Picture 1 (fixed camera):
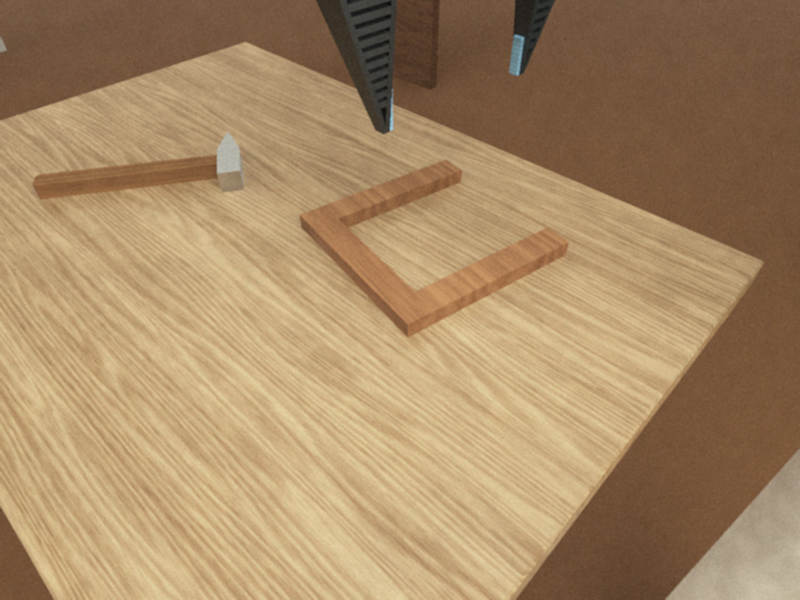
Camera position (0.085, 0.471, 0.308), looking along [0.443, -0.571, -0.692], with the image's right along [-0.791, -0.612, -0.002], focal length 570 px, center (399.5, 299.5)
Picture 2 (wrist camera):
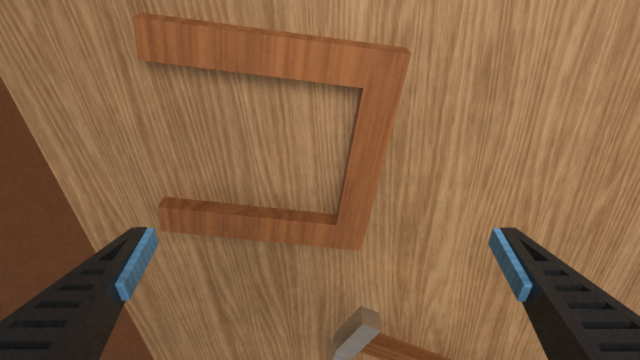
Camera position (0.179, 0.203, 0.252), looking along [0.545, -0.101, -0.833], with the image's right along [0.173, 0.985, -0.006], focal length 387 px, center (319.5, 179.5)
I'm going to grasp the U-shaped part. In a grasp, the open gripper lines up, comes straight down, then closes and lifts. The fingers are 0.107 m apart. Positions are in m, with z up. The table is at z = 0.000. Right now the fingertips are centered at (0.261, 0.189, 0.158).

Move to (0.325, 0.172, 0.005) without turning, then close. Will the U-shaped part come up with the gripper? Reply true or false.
true

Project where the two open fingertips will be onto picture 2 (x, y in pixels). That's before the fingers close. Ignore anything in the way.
(242, 163) and (386, 163)

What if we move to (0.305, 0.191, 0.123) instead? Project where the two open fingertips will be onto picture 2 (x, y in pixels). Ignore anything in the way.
(225, 254) and (459, 254)

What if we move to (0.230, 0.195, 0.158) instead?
(130, 147) and (519, 147)

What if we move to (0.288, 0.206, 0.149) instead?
(235, 266) and (522, 266)

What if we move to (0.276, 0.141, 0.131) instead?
(85, 232) and (344, 233)

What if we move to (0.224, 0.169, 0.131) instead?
(84, 103) and (406, 102)

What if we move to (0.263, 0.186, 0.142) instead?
(168, 208) and (466, 208)

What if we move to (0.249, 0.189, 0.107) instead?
(188, 129) and (447, 129)
